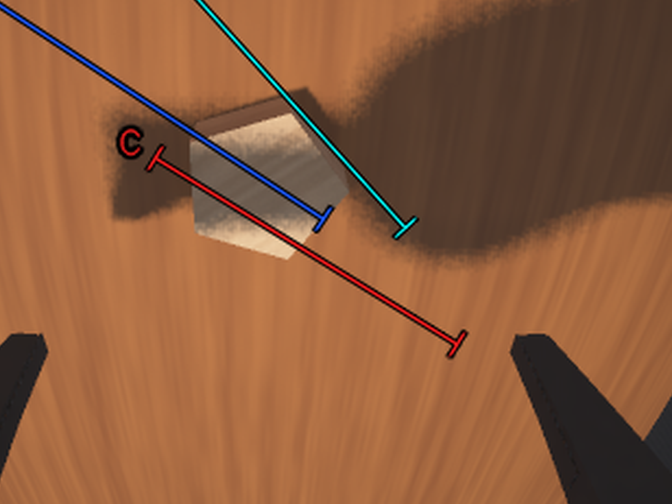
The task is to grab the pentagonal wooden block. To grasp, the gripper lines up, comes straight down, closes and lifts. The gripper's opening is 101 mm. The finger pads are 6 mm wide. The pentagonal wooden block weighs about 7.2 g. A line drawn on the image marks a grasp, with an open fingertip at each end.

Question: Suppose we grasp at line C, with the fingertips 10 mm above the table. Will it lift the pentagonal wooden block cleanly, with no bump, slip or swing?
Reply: No
